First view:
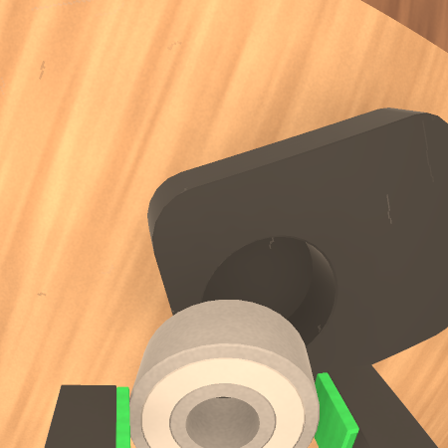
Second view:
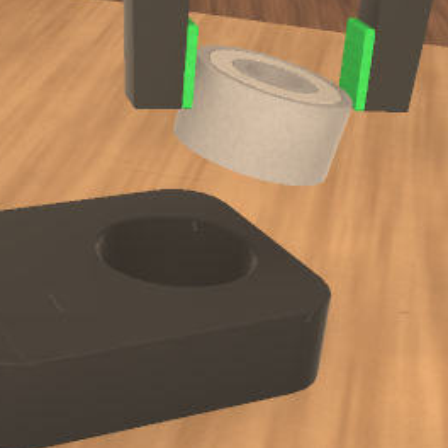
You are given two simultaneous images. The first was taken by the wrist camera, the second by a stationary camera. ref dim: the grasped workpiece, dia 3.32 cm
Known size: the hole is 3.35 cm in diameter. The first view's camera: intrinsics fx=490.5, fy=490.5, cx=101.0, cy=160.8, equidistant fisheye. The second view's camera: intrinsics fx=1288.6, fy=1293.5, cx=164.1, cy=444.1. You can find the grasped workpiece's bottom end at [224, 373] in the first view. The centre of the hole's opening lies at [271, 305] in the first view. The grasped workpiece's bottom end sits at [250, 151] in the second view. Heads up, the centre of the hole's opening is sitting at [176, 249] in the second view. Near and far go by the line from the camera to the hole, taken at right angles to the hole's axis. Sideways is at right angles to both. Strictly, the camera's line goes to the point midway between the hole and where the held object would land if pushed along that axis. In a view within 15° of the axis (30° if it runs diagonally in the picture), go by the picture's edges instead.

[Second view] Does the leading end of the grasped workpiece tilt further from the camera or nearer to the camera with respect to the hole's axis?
nearer

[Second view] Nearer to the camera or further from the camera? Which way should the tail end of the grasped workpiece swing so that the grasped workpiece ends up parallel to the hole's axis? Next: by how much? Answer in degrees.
nearer, 4.0°

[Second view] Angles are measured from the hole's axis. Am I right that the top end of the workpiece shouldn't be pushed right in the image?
Yes

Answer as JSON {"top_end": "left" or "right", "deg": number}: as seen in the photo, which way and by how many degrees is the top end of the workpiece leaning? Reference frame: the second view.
{"top_end": "right", "deg": 11.3}

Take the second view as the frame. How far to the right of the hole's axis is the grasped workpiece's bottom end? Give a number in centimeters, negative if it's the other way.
1.3

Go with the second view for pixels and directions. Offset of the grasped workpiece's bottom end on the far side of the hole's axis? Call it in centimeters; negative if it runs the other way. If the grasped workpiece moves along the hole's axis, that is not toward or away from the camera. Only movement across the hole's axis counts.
0.9

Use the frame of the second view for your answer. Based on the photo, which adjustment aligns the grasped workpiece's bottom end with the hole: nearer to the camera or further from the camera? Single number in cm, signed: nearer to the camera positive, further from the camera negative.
0.9
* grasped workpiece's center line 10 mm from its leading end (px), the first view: [223, 404]
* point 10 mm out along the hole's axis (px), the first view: [284, 325]
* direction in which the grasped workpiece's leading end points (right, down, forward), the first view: [0.24, -0.17, 0.96]
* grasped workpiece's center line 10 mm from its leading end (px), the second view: [265, 104]
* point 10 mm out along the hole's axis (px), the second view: [181, 204]
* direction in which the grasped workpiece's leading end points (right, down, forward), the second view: [-0.28, 0.83, 0.49]
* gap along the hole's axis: 2.0 cm
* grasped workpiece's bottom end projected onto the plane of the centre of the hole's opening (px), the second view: [239, 238]
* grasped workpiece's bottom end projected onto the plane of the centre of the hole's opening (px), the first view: [208, 327]
